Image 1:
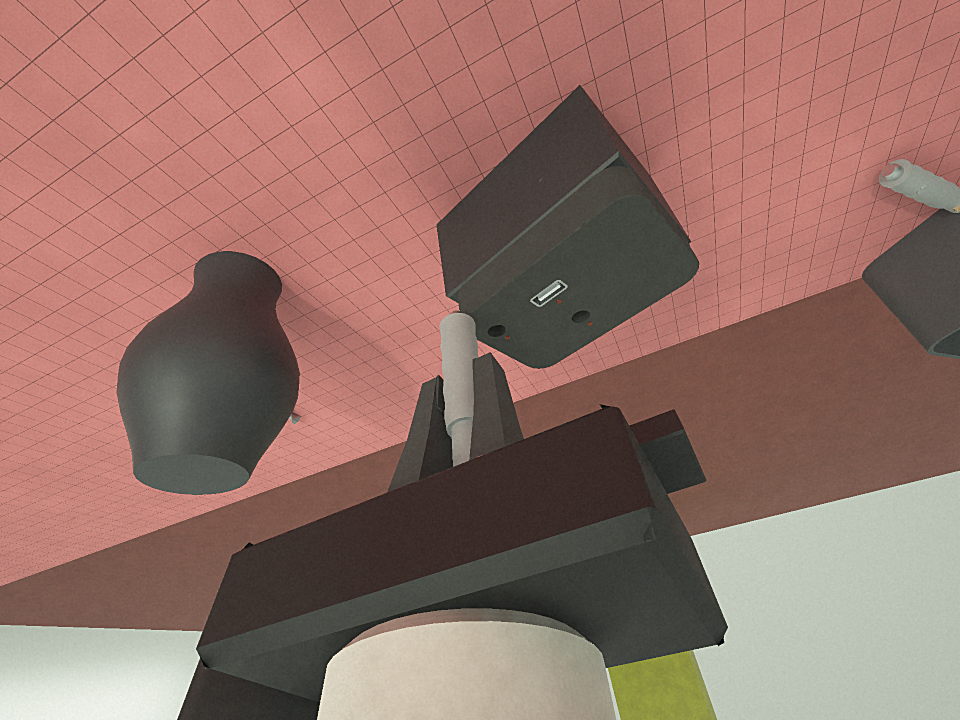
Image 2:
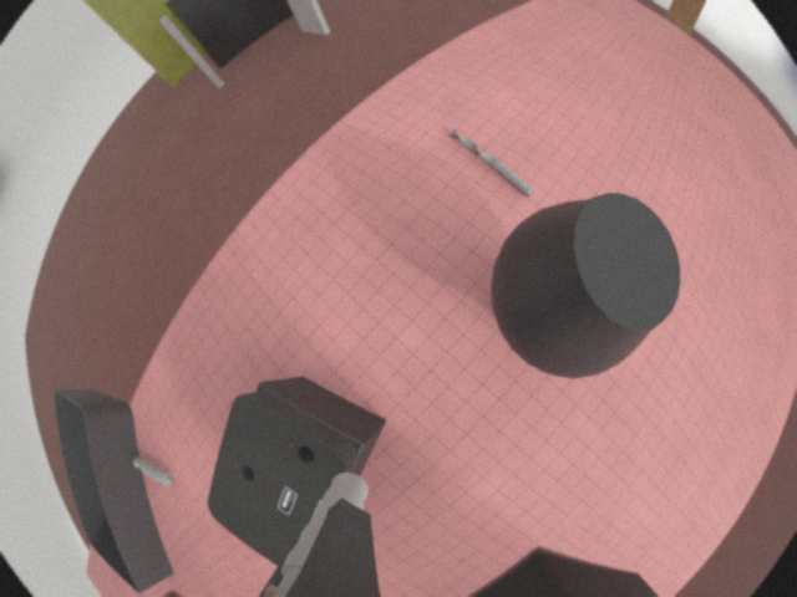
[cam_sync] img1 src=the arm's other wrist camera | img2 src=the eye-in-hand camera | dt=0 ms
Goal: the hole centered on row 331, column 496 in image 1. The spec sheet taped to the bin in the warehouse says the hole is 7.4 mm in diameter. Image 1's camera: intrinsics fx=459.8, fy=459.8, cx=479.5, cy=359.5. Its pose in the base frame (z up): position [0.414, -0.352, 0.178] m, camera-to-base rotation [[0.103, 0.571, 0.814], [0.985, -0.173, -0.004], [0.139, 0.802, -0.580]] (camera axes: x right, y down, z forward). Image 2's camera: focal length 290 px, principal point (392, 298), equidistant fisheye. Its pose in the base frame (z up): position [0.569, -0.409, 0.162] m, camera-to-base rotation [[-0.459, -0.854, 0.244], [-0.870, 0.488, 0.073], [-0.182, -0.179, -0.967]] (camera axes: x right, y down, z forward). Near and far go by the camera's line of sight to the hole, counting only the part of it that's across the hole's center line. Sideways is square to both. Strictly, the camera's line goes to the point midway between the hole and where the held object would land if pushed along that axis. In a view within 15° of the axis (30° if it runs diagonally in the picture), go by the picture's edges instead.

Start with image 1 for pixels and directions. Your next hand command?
Swing the held item's tail end 8° further from the camera, pivoting on its tip. Move the held item 14.1 mm to the right and 15.3 mm further from the camera. Then guide it straight in.
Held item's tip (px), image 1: (456, 316)
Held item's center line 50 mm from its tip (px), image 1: (467, 428)
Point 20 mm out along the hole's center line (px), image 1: (505, 372)
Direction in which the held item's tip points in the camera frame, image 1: [-0.10, -0.72, 0.69]
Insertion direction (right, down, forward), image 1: [-0.14, -0.80, 0.58]
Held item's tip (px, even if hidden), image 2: (353, 480)
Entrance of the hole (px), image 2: (305, 454)
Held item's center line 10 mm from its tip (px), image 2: (346, 494)
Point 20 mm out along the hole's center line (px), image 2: (278, 472)
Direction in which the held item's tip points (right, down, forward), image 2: [0.09, 0.07, 0.99]
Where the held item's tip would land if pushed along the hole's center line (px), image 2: (354, 478)
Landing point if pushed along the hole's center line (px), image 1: (455, 312)
